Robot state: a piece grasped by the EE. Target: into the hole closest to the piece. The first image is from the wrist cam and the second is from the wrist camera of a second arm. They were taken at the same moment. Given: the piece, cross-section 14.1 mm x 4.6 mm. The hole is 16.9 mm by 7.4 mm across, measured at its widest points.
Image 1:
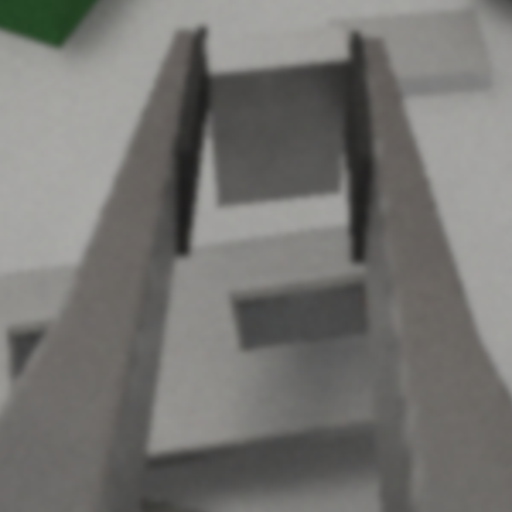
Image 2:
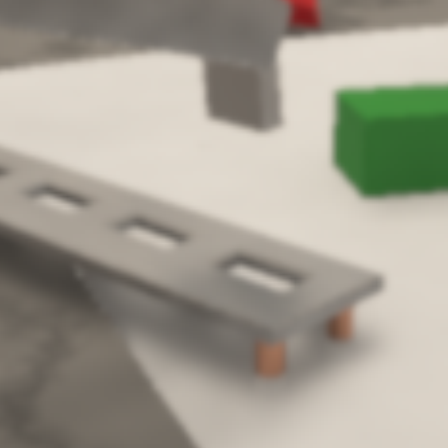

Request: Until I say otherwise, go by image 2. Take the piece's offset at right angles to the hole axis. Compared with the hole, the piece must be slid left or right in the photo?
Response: Right
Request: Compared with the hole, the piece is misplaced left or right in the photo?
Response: Left
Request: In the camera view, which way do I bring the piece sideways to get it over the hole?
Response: To the right
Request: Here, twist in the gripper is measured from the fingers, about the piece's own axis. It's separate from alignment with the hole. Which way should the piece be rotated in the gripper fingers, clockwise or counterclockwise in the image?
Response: Clockwise
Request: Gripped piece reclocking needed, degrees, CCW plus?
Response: -10°
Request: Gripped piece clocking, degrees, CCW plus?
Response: +10°
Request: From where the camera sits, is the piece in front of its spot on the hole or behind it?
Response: behind
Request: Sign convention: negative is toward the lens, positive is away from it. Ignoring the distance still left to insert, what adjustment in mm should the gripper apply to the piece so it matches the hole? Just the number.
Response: -3.2
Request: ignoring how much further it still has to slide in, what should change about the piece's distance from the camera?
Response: make it closer
